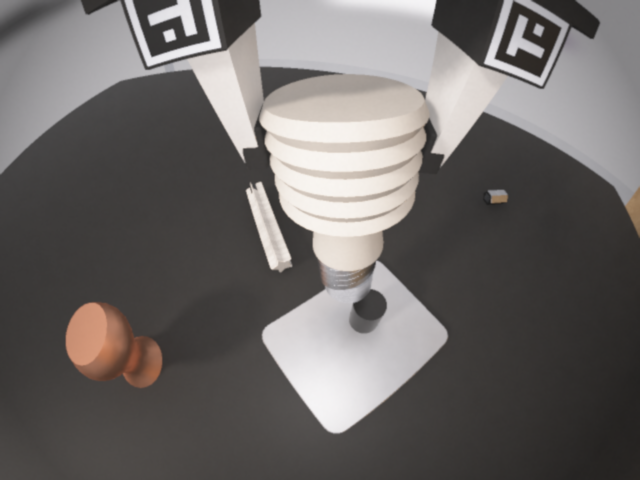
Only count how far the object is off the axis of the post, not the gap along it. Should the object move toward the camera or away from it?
toward
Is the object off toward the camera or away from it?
away
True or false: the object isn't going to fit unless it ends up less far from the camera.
True
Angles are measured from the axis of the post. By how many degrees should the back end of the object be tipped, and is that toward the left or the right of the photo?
5°, toward the right.
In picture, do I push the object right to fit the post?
Yes
